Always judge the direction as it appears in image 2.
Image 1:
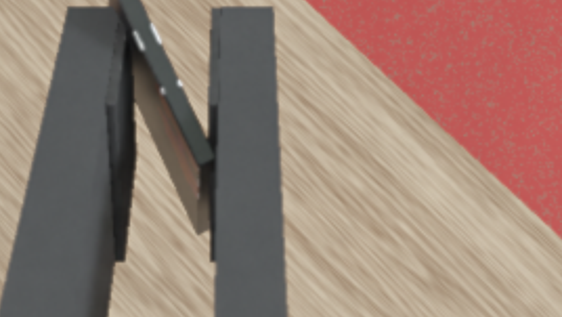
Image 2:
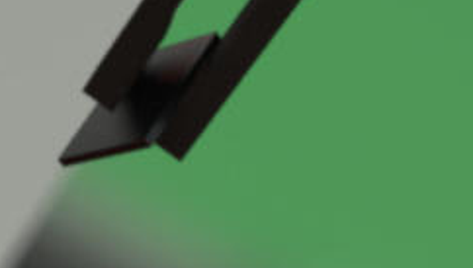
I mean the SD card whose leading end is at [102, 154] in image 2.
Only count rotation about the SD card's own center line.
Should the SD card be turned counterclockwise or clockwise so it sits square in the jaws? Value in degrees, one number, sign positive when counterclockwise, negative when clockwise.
26
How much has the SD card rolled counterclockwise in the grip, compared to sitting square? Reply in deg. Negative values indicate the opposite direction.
-26
